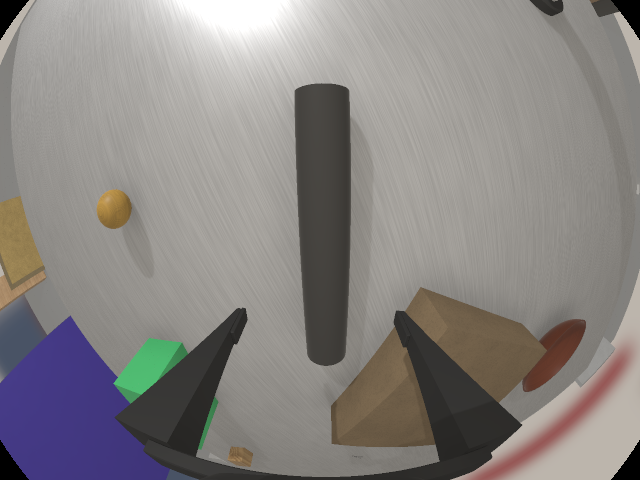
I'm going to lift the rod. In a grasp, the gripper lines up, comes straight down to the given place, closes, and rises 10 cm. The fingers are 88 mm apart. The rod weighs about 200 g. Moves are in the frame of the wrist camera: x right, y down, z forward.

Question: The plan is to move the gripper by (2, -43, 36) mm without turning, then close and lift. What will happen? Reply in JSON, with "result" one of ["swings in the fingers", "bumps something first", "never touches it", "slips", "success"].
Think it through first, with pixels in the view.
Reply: Open fingertips: (262, 241) and (383, 243)
Their height above the table: 21 mm
Way in: clear.
The fingers overlap it by 16 mm from their tips.
Width at the pads: 36 mm
Once gripped, the pads press on it about 10° from head-on.
Weight: about 200 g
Center of mass: (325, 244), 3 mm horizontally from the middle of where it's gripped
The pads can hold that.
Answer: {"result": "success"}

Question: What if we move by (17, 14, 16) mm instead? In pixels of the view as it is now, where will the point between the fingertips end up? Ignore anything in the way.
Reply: (345, 328)

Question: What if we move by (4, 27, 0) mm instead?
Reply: (327, 357)

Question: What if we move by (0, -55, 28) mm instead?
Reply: (320, 225)
